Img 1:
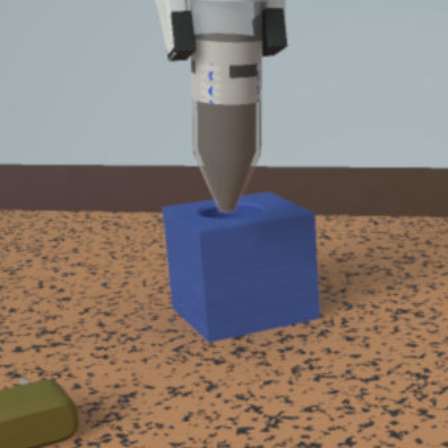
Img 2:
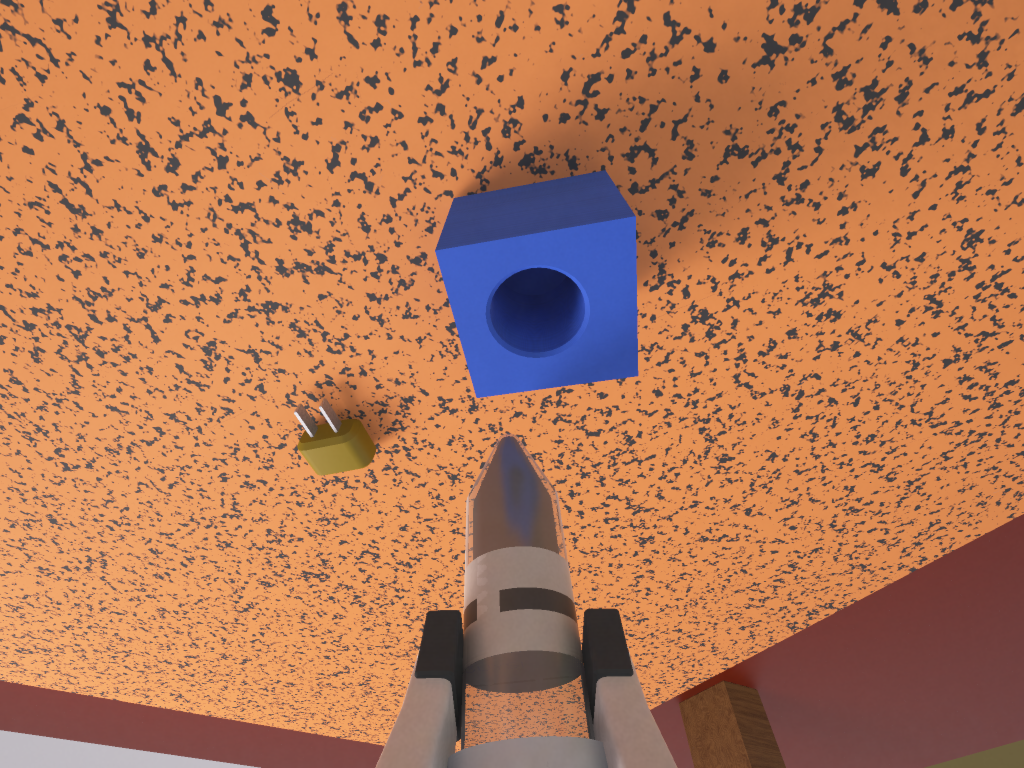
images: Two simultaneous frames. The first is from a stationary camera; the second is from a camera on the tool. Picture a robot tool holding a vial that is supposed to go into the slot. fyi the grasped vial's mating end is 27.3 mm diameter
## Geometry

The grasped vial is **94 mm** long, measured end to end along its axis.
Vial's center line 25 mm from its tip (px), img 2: [512, 503]
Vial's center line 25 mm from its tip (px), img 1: [227, 151]
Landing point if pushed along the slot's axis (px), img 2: [508, 419]
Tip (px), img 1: [227, 210]

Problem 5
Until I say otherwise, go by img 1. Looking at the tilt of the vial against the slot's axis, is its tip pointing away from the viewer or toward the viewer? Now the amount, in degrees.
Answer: 4° away

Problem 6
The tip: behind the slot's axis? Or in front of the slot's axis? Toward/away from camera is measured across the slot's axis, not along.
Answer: In front

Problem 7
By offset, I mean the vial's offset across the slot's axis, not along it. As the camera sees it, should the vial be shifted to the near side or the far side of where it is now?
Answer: the far side
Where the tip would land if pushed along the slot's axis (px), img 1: [229, 234]
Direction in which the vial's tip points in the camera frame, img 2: [-0.05, -0.66, 0.75]
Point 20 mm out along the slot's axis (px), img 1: [227, 167]
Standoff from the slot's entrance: 10 mm
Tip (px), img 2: [508, 440]

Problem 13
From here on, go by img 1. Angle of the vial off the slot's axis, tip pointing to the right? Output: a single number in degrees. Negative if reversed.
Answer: -4
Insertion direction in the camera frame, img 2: [0.00, -0.60, 0.80]
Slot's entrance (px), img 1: [231, 209]
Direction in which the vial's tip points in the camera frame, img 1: [-0.06, 0.93, 0.36]
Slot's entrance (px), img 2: [537, 314]

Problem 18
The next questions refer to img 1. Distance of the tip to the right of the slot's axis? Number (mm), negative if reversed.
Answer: -2

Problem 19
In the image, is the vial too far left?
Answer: Yes

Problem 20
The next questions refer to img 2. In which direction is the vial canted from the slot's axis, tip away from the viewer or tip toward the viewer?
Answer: Toward

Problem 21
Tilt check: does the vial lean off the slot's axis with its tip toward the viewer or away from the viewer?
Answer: Toward
